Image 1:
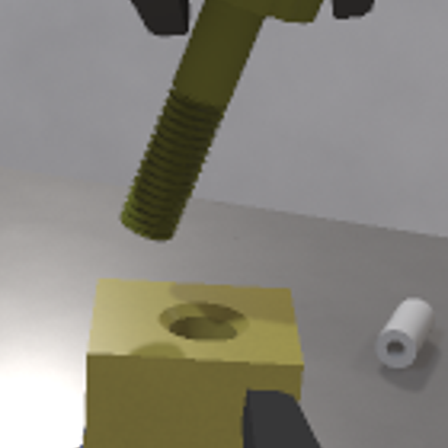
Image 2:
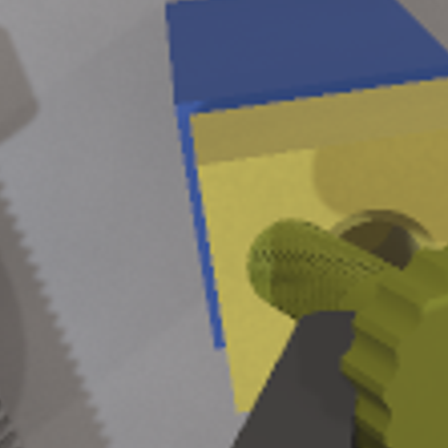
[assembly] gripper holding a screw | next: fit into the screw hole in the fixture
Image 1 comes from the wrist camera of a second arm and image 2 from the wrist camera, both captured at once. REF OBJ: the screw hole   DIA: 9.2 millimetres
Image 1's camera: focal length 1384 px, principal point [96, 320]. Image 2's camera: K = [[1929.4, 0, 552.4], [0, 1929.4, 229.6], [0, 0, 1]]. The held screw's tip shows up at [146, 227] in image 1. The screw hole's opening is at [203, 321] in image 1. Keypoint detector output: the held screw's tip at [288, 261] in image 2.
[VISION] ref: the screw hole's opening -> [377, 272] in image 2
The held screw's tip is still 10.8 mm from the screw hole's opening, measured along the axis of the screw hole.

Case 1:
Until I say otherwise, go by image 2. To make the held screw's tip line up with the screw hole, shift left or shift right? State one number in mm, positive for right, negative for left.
+7.1

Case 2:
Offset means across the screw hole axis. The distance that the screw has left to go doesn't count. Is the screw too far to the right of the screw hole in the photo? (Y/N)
N

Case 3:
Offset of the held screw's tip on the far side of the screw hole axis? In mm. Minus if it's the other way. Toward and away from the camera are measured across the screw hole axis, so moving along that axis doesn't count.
-6.9

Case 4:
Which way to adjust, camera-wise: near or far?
Far.

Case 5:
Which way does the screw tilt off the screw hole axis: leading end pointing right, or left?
left

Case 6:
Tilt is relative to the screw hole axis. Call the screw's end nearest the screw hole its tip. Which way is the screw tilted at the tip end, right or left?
Left
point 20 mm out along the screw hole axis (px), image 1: [214, 178]
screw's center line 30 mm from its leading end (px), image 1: [231, 17]
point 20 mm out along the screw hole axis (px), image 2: [405, 334]
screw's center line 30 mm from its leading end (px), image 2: [441, 352]
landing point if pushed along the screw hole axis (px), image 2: [279, 231]
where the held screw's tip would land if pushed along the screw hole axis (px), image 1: [142, 301]

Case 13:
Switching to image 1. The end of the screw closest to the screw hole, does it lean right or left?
It leans left.

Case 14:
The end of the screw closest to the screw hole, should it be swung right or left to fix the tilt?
It should be swung right.
